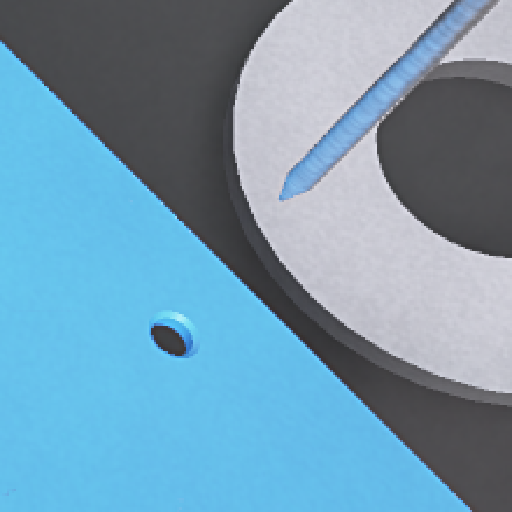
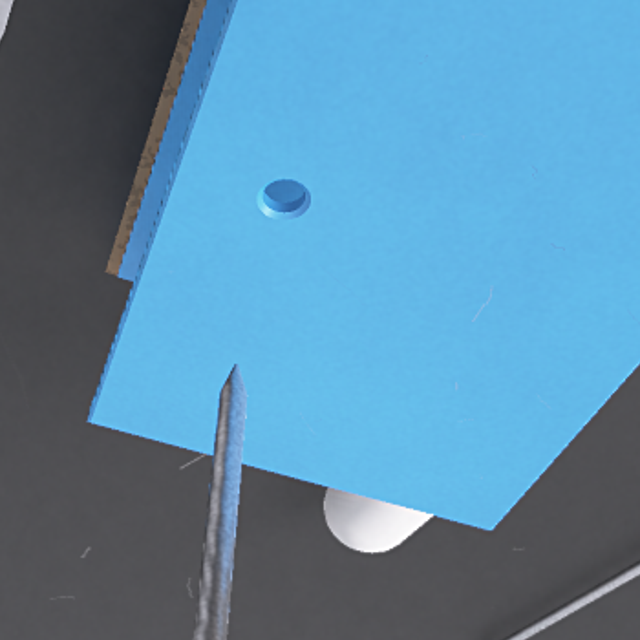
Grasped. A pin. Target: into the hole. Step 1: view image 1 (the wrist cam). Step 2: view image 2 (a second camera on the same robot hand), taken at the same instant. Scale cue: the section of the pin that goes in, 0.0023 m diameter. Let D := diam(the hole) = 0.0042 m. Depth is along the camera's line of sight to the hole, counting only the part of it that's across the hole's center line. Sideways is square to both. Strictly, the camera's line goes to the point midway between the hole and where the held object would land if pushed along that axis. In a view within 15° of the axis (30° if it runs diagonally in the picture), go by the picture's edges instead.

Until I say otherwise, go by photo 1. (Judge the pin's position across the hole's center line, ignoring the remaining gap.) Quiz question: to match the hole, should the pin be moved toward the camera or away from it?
Toward it

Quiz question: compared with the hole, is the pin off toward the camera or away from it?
Away from it

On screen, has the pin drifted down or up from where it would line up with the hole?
Up

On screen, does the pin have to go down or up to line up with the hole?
Down

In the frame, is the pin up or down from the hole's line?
It's up from the line in the frame.
